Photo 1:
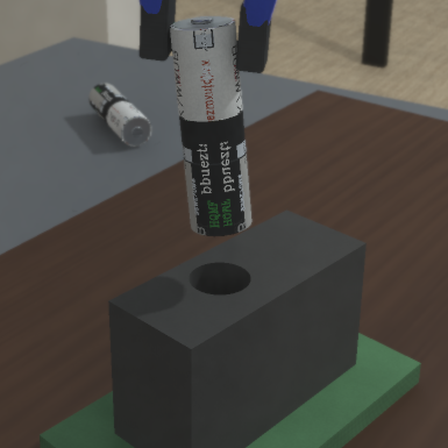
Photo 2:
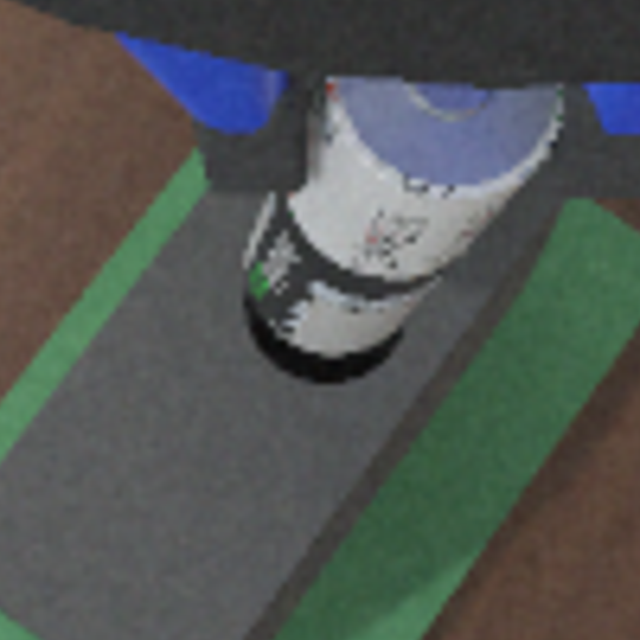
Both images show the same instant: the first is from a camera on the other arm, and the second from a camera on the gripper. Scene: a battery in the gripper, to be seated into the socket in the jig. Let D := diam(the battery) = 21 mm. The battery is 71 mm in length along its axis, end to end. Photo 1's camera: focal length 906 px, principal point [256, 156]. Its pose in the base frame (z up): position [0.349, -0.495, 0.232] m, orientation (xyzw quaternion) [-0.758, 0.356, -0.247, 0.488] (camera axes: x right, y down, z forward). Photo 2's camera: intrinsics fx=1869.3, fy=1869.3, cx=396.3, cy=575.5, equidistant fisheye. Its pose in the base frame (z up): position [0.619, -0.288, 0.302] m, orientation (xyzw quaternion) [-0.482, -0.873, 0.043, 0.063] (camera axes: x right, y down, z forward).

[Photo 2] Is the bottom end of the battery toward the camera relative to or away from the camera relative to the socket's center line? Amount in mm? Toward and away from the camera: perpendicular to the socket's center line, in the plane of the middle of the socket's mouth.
1.6 mm toward
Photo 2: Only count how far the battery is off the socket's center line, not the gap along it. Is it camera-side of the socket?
Yes.
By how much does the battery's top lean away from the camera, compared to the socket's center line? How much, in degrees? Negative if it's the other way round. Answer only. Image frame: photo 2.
-3
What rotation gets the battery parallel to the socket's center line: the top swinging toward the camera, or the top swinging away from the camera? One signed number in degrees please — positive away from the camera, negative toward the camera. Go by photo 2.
3
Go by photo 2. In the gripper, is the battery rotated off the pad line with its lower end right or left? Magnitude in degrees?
10° left
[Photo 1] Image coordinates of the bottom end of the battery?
[221, 224]
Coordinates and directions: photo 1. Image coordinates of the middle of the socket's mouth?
[219, 278]
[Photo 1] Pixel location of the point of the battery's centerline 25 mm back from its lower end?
[215, 155]
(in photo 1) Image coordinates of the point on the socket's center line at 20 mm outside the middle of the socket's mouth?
[220, 227]
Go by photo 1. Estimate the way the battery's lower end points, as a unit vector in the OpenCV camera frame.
[0.07, 0.94, 0.33]
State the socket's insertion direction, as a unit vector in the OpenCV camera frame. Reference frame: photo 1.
[-0.03, 0.92, 0.40]
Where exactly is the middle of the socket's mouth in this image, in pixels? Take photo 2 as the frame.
[327, 304]
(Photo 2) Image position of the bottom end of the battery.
[331, 269]
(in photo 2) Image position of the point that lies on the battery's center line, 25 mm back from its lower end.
[364, 216]
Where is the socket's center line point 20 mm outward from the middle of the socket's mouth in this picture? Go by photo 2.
[332, 258]
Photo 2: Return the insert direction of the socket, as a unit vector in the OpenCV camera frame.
[-0.07, 0.13, 0.99]
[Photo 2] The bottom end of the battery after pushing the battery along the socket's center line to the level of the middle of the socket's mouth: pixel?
[326, 315]
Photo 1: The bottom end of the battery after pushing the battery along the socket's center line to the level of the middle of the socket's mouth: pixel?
[220, 275]
